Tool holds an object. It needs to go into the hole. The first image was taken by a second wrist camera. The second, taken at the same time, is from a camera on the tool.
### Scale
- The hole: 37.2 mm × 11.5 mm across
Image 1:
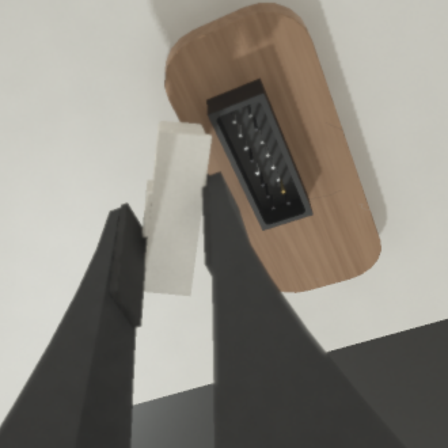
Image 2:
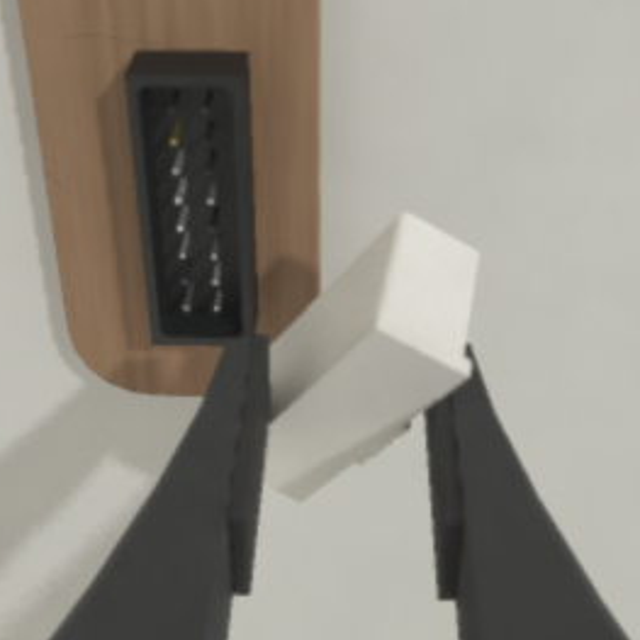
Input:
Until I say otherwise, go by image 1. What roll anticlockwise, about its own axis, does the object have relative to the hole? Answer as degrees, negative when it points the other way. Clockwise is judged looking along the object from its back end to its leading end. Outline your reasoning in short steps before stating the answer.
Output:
Across its leading end, its midline runs from [151, 191] to [194, 195]
Matched to the hole, that would run from [153, 202] to [192, 185]
So it's rolled about 31° clockwise
Answer: -31

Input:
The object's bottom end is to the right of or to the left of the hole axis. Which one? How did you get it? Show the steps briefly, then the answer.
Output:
Leading end at [172, 193], hole at [263, 167]
Gap along the axis ≈ 8.3 mm
Pushed straight in, it lands at [173, 175]
Its miss has a component of 90.3 px to the left
Scale that way ≈ 3.89 px/mm
Offset = 90.3 / 3.89 = 23.2 mm
Answer: Left

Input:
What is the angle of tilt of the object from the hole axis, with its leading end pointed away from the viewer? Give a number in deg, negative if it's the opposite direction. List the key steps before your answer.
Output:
If it were straight, the object would be seen about 36° from end-on
It's seen about 17° from end-on
Its back end leans 36 - 17 = 19° toward the viewer, so its leading end points away from the viewer
Answer: 19

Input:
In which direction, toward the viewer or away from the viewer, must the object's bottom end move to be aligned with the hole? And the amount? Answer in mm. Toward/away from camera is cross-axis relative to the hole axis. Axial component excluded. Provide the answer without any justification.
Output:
0.0 mm

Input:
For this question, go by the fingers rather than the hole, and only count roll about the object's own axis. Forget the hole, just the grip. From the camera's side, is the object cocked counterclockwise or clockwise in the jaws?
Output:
clockwise

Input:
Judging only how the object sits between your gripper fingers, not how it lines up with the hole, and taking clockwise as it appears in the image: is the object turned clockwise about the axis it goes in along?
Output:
Yes

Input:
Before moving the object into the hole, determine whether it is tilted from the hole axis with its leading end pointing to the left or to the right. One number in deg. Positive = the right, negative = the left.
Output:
-5

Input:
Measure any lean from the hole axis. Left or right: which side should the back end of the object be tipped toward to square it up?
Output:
Left

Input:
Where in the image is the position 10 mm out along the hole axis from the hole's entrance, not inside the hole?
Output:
[267, 190]

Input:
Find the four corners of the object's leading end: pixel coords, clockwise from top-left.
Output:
[158, 120], [203, 124], [185, 262], [144, 258]

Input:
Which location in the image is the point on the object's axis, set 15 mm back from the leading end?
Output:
[174, 213]

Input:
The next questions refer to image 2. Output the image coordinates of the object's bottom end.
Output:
[363, 307]

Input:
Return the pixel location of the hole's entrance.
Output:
[193, 221]

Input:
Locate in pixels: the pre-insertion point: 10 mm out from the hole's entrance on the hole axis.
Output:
[183, 261]

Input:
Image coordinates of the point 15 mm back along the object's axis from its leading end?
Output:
[339, 404]

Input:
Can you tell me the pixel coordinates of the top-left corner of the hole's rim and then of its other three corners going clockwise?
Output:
[136, 85], [232, 87], [243, 338], [160, 336]

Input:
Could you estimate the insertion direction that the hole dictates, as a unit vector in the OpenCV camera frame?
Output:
[0.04, -0.54, 0.84]

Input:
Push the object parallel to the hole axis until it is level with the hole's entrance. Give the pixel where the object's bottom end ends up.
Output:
[363, 271]

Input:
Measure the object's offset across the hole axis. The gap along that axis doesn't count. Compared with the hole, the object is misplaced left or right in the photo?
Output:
Right
